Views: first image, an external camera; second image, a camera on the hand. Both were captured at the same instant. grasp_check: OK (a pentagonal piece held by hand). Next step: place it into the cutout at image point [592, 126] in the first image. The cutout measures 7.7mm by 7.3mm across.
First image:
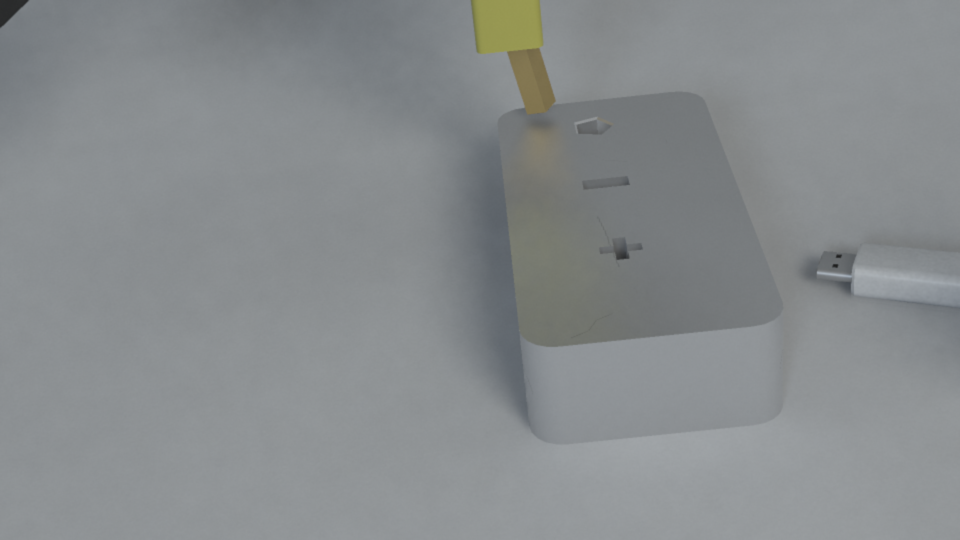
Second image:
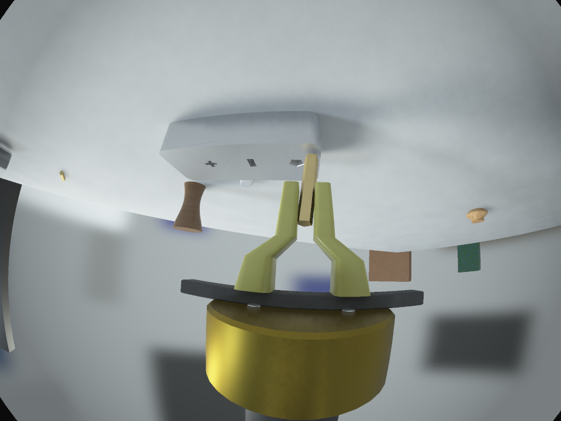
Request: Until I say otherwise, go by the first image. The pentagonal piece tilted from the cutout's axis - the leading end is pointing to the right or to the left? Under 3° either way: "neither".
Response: Right
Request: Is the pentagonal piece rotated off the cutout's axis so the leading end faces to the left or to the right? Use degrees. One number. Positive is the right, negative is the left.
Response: 11
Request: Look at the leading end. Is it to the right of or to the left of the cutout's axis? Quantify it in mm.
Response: Left, 10.8 mm
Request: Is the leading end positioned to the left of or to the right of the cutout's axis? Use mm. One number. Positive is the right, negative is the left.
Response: -10.8
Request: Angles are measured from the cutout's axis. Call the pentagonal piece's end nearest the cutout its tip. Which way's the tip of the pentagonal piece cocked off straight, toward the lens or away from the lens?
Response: Away
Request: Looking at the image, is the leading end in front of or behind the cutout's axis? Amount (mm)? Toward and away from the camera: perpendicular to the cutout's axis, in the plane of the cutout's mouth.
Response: Behind, 7.5 mm
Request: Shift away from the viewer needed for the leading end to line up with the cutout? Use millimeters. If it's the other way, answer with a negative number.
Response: -7.5
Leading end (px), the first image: (539, 106)
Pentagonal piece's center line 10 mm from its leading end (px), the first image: (527, 66)
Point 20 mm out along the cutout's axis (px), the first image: (586, 37)
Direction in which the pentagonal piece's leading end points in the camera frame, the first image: [0.29, 0.77, 0.56]
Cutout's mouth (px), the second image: (296, 163)
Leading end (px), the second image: (311, 157)
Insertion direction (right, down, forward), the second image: [0.06, -0.96, 0.27]
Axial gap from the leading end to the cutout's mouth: 2.1 mm
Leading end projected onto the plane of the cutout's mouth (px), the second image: (311, 153)
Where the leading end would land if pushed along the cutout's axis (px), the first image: (540, 115)
